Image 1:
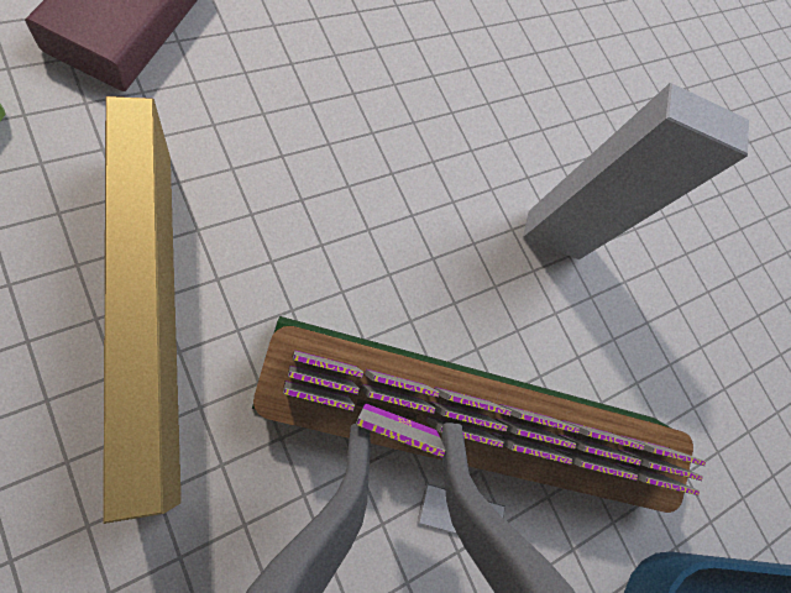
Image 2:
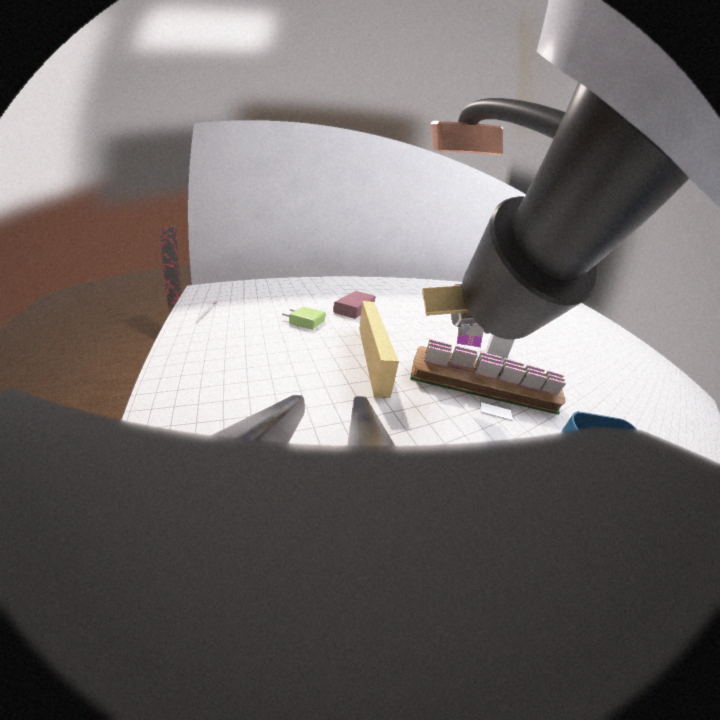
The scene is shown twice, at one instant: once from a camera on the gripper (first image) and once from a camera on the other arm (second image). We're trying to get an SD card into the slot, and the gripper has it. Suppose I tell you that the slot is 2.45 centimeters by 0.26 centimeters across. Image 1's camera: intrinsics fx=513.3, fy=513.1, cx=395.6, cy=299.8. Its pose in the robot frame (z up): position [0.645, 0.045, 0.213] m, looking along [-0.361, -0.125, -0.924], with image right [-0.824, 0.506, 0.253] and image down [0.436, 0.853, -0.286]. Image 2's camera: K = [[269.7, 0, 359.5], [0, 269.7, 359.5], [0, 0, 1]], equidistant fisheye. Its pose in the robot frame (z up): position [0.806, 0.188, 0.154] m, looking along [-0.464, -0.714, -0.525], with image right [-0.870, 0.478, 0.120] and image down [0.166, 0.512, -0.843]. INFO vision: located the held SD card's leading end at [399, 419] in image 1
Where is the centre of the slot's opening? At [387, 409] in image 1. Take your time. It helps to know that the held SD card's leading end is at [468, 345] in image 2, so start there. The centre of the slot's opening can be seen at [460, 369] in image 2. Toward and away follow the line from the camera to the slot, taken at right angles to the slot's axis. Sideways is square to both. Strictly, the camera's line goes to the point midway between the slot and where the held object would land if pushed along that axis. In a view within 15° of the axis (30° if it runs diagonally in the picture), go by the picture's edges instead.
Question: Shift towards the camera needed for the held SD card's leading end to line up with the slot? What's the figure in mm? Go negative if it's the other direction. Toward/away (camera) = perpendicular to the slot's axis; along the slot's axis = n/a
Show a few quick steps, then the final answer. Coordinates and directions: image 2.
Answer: Image 2: leading end at [468, 345], slot at [460, 369]
Image 1: leading end at [399, 419], slot at [387, 409]
Let g be the gap along the axis, d the offset away from image 2's camera, and s the offset to the right in image 2
s ≈ -2.7 mm
In image 2 it looks 23.8 mm out along the axis: 0.74 g + 0.68 d = 23.8
In image 1 it looks -0.3 mm across the axis (down is positive): -0.98 d - 0.21 s = -0.3
Solving: g = 31.3 mm, d = 0.9 mm
Answer: 0.9
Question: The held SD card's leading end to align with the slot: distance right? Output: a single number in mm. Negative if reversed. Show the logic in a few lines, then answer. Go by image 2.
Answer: Leading end at [468, 345], slot at [460, 369]
Gap along the axis ≈ 31.5 mm
Pushed straight in, it lands at [458, 367]
Its miss has a component of 2.5 px left
Scale that way ≈ 0.96 px/mm
Offset = 2.5 / 0.96 = 2.6 mm
Answer: 2.6
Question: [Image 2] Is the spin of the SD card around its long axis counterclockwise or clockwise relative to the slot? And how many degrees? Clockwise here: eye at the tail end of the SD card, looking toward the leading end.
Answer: Clockwise, 5°
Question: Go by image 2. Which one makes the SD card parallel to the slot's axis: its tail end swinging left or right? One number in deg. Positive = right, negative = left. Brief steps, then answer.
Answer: Leading end at [468, 345]
20 mm back along its center line: [471, 328]
If it were straight, that would be at [475, 329]
The difference has a component of 4.1 px left
At about 1.09 px/mm, that's 4.1 / 1.09 = 3.8 mm
Its tail end leans asin(3.8 / 20) = 11° that way, so its leading end points right
Answer: 11
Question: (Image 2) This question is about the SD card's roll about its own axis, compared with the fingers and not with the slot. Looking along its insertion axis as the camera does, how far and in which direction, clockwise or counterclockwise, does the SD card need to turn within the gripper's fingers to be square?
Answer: It needs to turn 20° counterclockwise in the fingers.
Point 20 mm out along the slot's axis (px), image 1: [398, 419]
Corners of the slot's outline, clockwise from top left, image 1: [357, 398], [419, 413], [417, 420], [355, 405]
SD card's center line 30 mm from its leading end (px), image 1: [400, 436]
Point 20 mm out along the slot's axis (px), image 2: [467, 355]
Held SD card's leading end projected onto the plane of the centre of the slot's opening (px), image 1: [383, 404]
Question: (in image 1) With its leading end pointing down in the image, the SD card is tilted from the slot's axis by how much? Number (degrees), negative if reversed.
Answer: 3
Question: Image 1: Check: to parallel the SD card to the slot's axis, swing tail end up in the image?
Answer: No
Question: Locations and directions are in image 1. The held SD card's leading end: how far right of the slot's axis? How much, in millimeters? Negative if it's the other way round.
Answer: -1.8
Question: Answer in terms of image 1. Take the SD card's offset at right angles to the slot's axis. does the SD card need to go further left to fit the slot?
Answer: no
